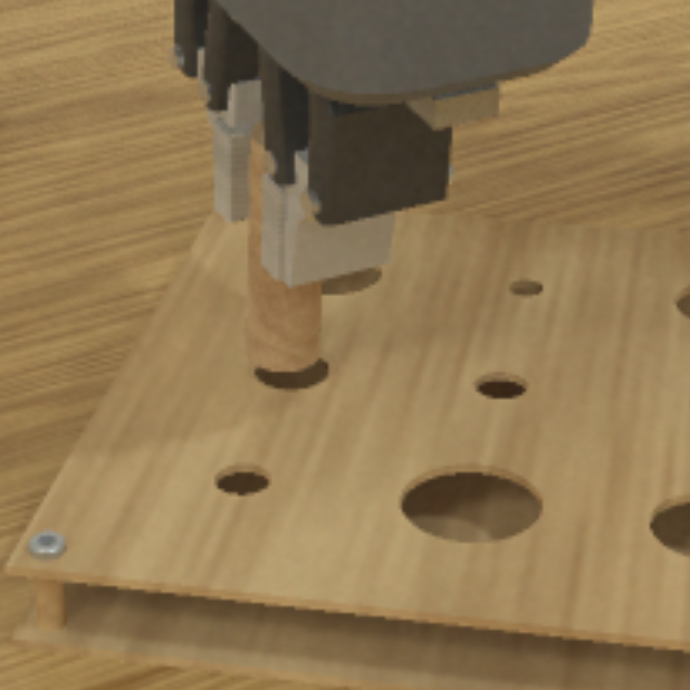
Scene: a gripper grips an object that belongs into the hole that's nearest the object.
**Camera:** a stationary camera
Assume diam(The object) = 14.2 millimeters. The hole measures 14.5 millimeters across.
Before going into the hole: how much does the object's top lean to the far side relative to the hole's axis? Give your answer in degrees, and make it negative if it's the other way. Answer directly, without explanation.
-5.9
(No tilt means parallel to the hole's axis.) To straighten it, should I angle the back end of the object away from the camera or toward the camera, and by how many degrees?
Away from the camera, 5.9 degrees
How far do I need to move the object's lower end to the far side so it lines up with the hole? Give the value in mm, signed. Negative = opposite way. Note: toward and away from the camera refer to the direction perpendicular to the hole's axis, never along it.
1.2
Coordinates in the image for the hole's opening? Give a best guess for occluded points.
[292, 366]
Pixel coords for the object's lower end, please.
[283, 350]
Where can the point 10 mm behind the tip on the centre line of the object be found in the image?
[284, 306]
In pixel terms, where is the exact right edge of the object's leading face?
[319, 350]
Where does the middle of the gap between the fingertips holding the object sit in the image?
[300, 230]
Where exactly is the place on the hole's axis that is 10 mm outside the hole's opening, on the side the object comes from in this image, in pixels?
[291, 320]
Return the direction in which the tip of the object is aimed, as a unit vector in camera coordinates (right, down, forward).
[-0.03, 0.92, 0.39]
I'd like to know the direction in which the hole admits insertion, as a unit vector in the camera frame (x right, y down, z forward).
[0.02, 0.96, 0.29]
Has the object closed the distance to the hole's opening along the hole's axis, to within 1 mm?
no
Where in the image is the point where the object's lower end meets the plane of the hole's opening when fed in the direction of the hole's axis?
[283, 370]
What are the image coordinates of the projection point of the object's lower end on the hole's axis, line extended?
[291, 347]
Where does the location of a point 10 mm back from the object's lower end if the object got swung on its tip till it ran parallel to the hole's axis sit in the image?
[282, 303]
